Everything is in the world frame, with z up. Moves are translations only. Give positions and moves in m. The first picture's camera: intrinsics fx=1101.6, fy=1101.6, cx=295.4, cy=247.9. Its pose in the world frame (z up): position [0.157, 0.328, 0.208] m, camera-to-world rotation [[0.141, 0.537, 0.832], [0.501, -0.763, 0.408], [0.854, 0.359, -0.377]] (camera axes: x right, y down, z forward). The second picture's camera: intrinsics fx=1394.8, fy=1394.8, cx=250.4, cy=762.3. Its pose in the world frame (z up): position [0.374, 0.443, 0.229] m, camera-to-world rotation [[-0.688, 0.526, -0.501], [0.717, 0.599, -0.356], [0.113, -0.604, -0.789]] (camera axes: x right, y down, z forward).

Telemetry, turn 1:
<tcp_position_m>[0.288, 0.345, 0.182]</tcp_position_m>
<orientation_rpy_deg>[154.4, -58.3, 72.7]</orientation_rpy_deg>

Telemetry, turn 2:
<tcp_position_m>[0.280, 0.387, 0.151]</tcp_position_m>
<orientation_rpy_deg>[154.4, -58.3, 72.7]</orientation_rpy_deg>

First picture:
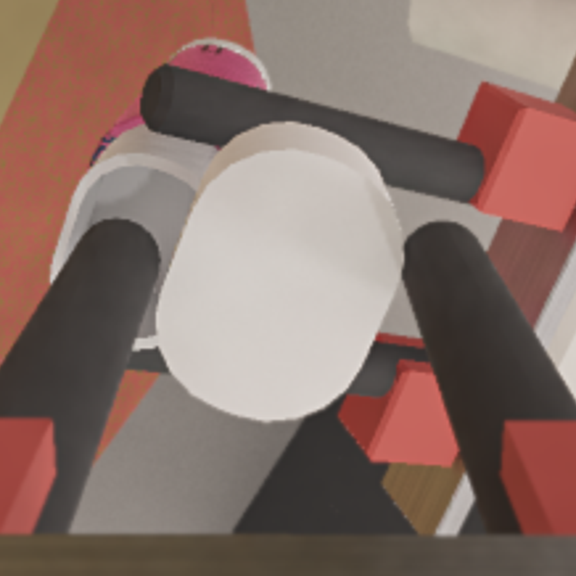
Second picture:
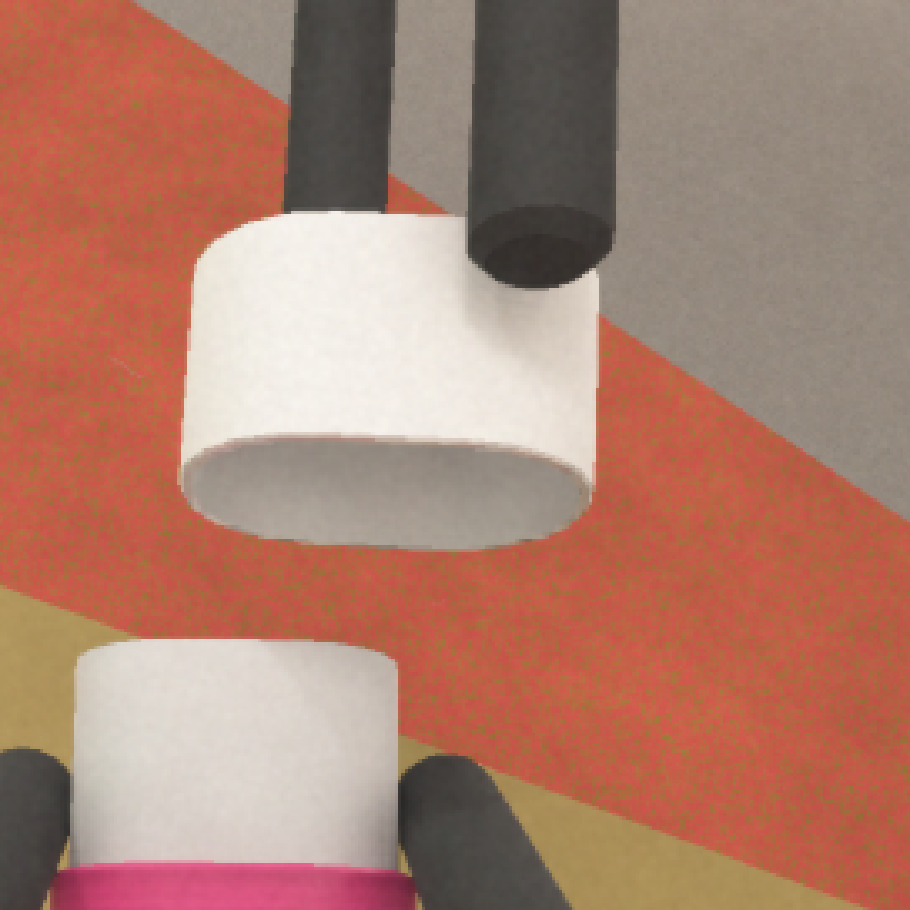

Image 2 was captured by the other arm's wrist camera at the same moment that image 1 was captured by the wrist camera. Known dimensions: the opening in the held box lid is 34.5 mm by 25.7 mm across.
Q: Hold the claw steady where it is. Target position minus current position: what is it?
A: [0.000, 0.000, 0.000]
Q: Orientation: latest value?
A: [154.4, -58.3, 72.7]
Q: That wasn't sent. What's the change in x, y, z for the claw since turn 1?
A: [-0.008, 0.042, -0.031]
